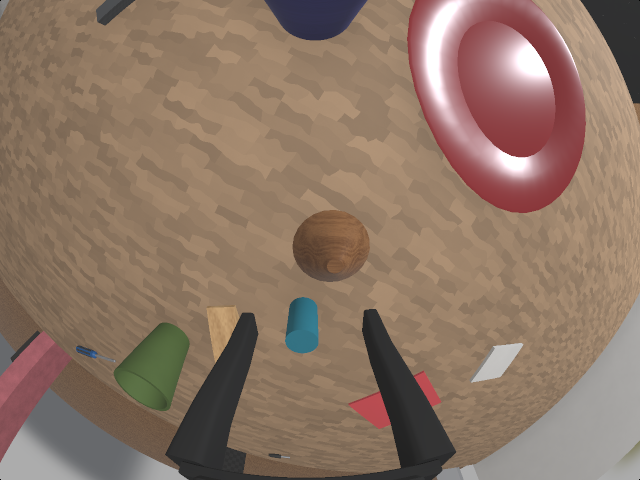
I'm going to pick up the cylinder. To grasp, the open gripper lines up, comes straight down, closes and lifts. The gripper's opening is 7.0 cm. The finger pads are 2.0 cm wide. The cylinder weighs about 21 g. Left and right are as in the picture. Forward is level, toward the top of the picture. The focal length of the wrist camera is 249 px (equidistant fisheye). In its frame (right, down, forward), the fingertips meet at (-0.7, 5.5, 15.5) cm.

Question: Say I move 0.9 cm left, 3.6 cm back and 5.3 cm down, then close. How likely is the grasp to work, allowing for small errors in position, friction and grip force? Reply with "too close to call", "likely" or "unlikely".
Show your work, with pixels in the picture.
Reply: Open fingertips: (262, 318) and (339, 316)
Their height above the table: 0.8 cm
Way in: clear.
The fingers overlap it by 3.6 cm from their tips.
Width at the pads: 2.5 cm
Once gripped, the pads press on it head-on.
Weight: about 21 g
Center of mass: (302, 324), 0.5 cm horizontally from the middle of where it's gripped
The pads can hold that.
Answer: likely
